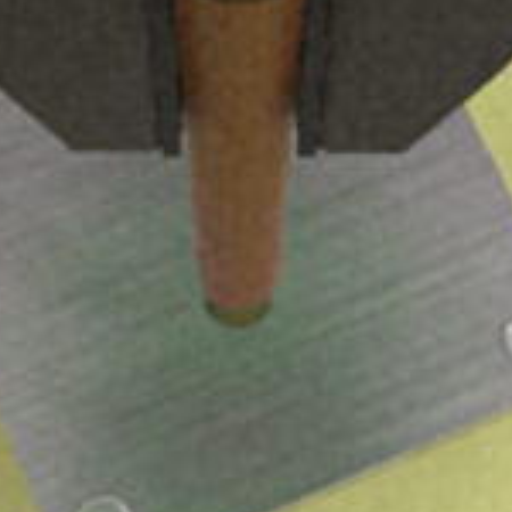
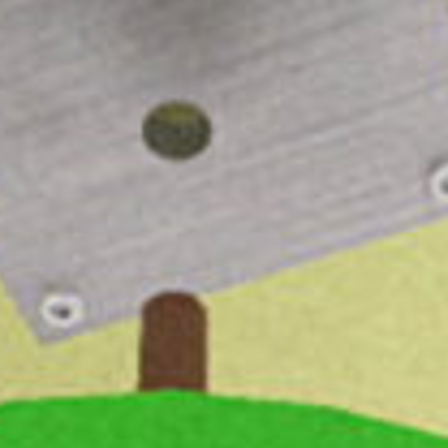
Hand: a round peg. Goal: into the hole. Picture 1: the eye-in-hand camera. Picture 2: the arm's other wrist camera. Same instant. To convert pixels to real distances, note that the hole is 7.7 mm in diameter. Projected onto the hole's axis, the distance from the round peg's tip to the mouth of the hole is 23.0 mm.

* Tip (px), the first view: (238, 269)
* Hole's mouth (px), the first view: (237, 293)
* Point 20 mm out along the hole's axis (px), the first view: (237, 213)
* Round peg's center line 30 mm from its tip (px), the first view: (239, 82)
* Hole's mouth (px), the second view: (177, 131)
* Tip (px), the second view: (174, 316)
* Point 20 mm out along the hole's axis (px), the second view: (174, 248)
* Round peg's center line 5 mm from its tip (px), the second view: (173, 350)
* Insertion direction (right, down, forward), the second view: [0.01, -0.71, 0.70]
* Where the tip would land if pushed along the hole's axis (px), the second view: (176, 179)
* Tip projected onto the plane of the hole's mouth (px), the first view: (238, 352)

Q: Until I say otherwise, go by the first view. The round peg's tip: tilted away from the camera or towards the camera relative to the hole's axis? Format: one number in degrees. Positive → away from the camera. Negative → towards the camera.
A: 0

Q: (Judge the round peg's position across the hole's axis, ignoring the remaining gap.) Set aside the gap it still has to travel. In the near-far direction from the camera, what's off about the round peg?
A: It's too near the camera.

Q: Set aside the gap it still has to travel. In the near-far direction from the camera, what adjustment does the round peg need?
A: Move it farther from the camera.
